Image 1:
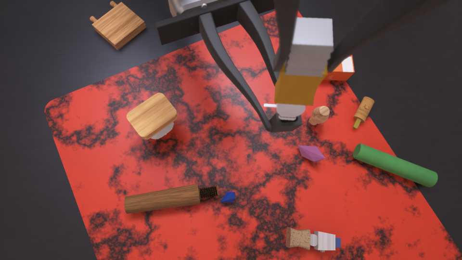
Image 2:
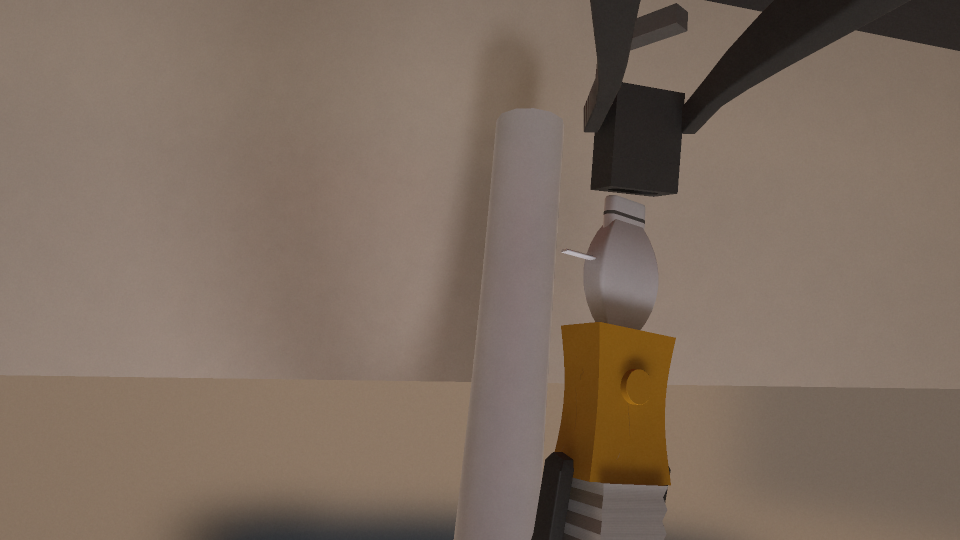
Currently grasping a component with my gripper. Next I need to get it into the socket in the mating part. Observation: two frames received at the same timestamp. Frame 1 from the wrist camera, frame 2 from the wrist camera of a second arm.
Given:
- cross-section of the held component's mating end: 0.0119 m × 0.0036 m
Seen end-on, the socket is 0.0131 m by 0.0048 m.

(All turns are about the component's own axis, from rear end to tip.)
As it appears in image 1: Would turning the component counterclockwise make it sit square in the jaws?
Yes
